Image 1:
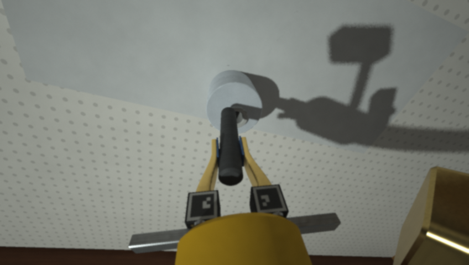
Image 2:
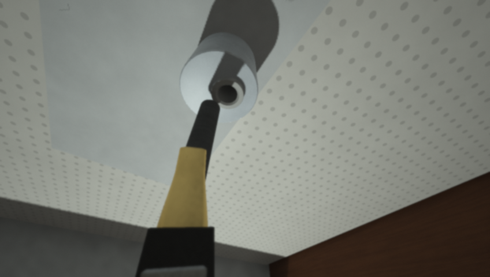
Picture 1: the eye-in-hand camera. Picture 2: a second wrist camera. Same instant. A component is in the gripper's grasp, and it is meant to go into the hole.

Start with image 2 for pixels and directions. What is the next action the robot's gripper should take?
Shift the component 11.7 mm right and 9.7 mm toward the camera. Then push it straight in.
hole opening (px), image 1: x=236, y=118
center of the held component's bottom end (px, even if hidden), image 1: x=228, y=113
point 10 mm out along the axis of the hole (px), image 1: x=236, y=122
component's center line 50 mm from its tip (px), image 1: x=229, y=137
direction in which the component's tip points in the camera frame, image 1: [-0.05, -0.53, 0.84]
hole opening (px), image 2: x=227, y=95
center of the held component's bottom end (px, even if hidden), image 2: x=210, y=106
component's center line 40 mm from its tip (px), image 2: x=201, y=139
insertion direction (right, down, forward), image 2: [0.00, -0.66, 0.75]
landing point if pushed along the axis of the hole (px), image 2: x=212, y=101
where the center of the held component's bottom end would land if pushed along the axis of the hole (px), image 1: x=227, y=109

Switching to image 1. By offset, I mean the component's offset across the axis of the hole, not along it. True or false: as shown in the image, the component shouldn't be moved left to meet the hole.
True
